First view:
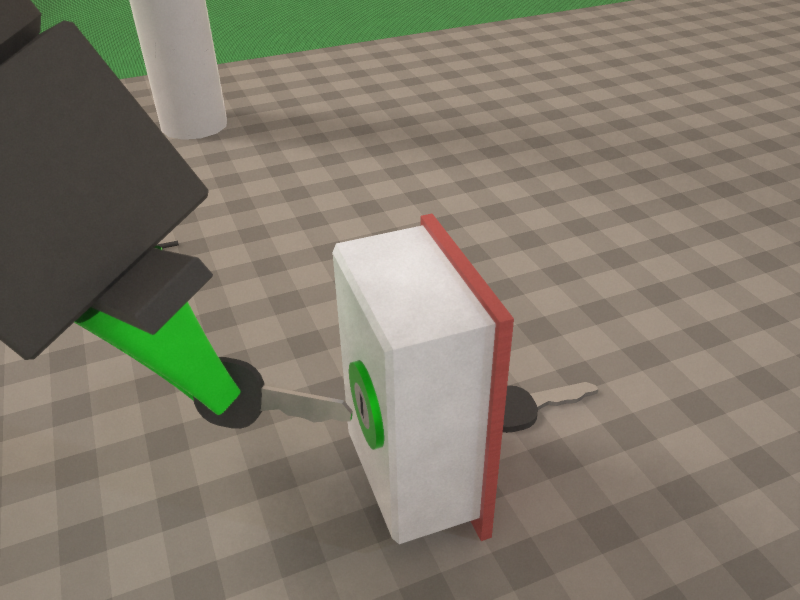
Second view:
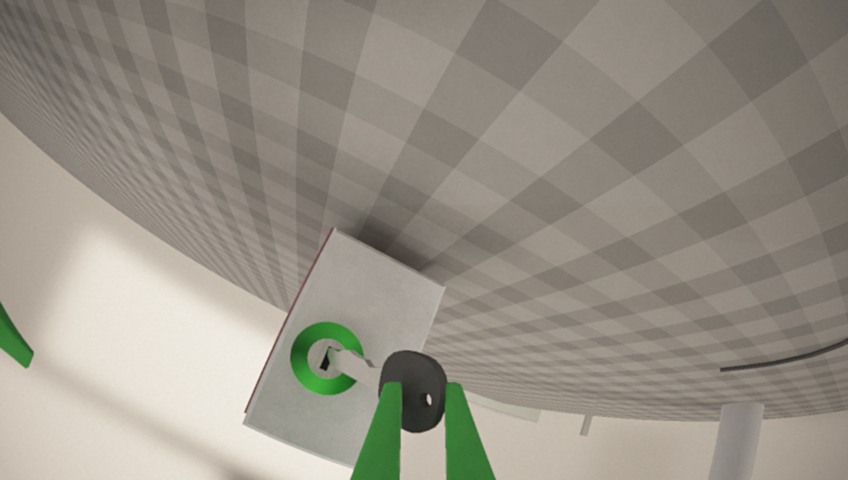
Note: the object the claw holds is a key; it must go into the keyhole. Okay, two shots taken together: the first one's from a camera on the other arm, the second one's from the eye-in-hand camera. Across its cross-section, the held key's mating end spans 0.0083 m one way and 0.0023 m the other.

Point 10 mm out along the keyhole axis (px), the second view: (330, 359)
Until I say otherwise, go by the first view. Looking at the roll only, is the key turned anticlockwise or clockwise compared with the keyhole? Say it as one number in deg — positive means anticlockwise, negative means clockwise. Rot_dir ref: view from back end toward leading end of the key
20
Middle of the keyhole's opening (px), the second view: (327, 358)
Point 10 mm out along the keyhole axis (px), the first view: (329, 414)
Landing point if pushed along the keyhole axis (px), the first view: (362, 413)
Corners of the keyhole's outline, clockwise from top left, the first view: (359, 391), (362, 398), (364, 419), (361, 412)
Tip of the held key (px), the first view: (351, 416)
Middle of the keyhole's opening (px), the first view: (361, 405)
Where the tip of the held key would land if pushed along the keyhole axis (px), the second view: (329, 351)
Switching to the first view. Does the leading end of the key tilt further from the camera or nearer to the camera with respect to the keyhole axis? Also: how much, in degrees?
20 degrees nearer
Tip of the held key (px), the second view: (330, 351)
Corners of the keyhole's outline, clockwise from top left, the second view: (328, 345), (336, 349), (326, 371), (319, 368)
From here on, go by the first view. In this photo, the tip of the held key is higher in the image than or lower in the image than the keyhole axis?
Lower
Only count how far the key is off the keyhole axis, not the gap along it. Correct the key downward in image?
No
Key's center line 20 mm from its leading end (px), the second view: (367, 370)
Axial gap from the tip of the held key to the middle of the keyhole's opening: 3.5 mm
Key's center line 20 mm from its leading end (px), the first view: (287, 404)
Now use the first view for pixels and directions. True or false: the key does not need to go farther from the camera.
True
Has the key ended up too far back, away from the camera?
Yes
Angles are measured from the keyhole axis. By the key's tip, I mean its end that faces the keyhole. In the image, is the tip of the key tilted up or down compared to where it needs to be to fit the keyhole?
down
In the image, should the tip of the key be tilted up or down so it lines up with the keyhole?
up
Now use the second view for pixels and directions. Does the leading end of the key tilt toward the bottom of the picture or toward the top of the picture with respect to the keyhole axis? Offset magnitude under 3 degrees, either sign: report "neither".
Up
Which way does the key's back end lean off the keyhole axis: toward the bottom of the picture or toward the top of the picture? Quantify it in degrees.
15 degrees down
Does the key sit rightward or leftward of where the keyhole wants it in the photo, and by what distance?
Rightward, 0.6 mm
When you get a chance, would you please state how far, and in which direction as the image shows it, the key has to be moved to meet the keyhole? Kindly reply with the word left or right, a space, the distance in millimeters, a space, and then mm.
left 0.6 mm
